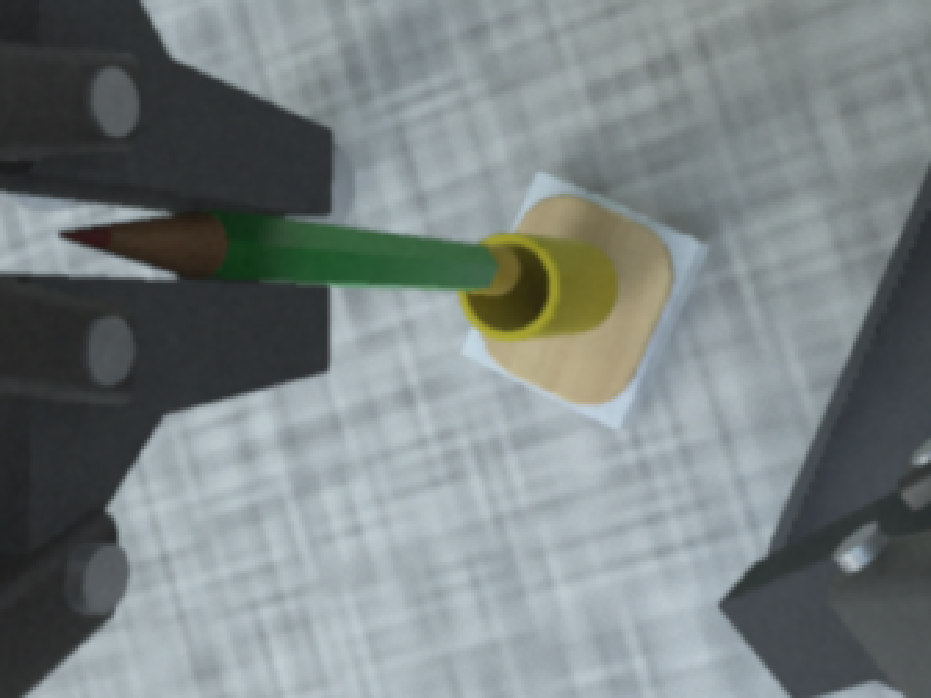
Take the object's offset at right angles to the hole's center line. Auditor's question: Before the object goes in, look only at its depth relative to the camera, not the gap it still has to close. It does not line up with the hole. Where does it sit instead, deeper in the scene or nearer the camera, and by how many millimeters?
Nearer the camera, 4.0 mm
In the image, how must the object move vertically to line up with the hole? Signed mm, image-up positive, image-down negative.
-2.5 mm
